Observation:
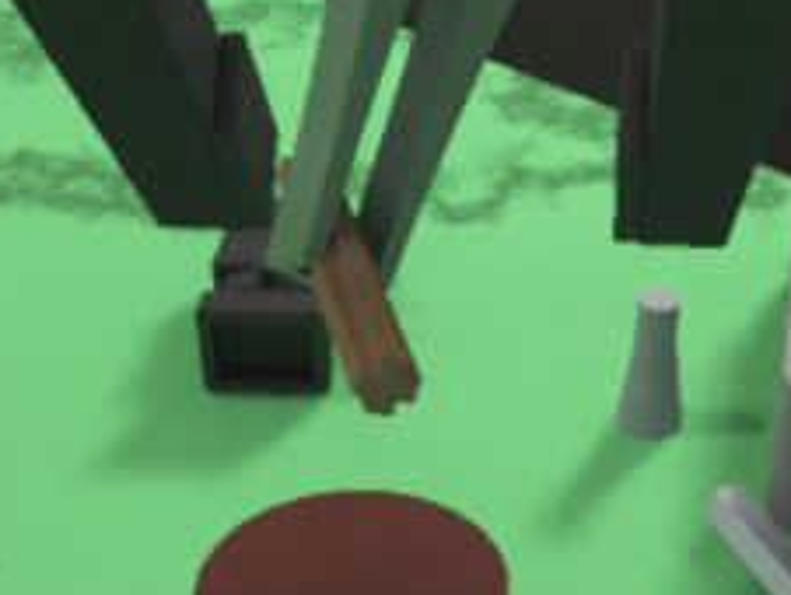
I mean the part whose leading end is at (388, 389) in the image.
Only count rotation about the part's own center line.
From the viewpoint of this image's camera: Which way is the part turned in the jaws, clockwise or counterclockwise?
counterclockwise
